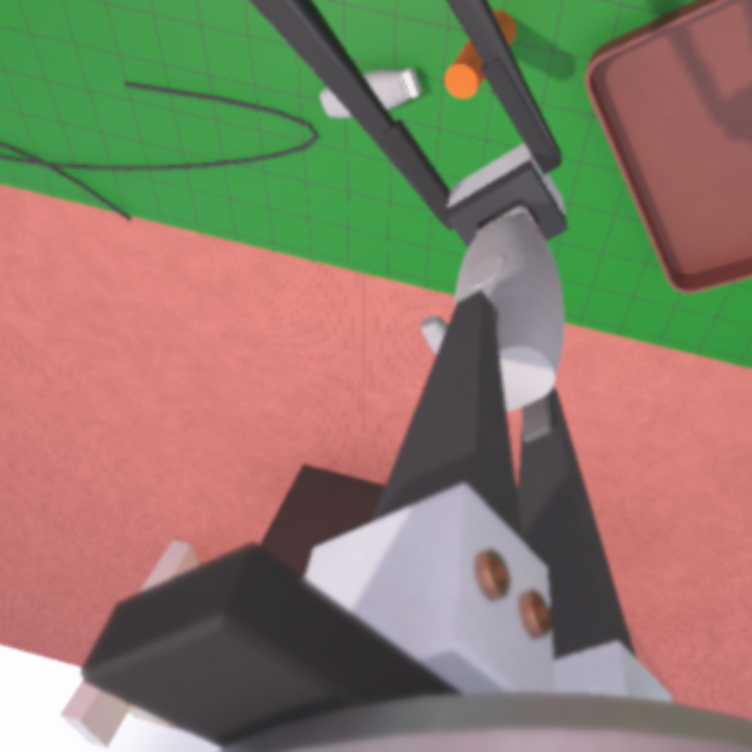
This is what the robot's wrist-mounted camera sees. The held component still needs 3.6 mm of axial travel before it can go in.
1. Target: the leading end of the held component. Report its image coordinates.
(507, 230)
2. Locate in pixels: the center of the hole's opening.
(507, 224)
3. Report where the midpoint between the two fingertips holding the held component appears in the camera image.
(509, 345)
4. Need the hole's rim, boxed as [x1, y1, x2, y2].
[477, 199, 538, 248]
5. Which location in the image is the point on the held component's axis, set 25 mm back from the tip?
(508, 275)
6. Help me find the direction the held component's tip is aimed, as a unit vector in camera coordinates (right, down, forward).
[0.00, -0.57, 0.82]
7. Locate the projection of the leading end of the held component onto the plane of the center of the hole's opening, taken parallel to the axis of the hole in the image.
(507, 224)
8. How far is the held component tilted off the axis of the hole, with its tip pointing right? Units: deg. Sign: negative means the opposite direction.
0
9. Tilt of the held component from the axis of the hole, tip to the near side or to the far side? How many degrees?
0°
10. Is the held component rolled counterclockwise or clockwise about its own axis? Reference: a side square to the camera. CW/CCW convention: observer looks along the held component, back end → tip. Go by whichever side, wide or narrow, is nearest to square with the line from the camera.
Counterclockwise
